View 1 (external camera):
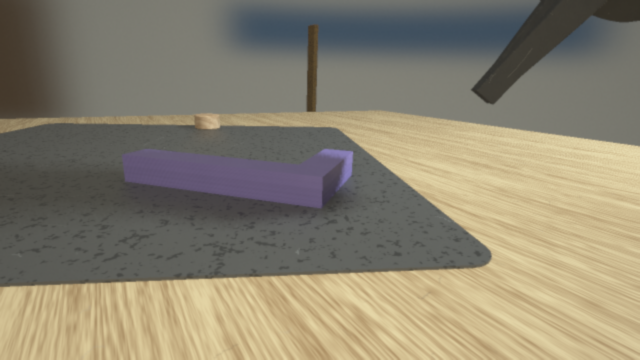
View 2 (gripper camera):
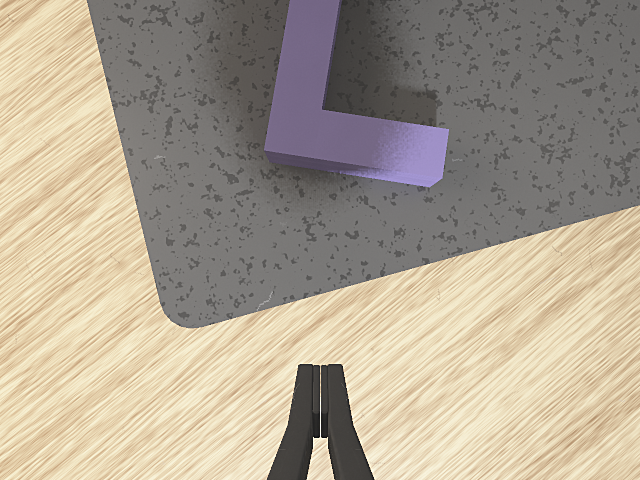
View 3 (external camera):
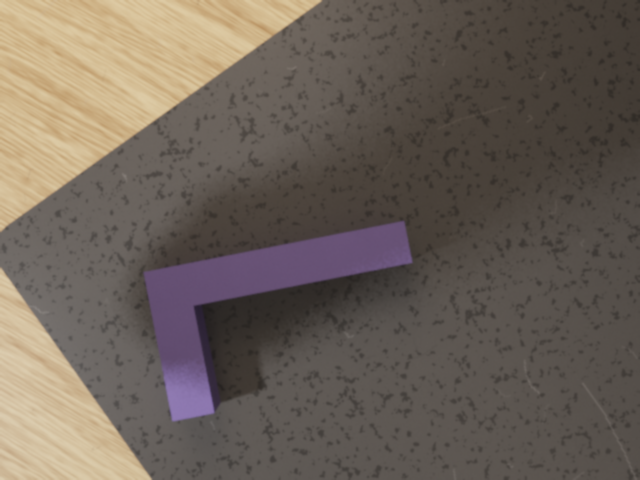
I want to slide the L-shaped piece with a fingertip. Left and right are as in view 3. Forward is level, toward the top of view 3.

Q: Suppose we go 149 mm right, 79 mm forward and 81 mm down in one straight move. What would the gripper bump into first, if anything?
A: The L-shaped piece
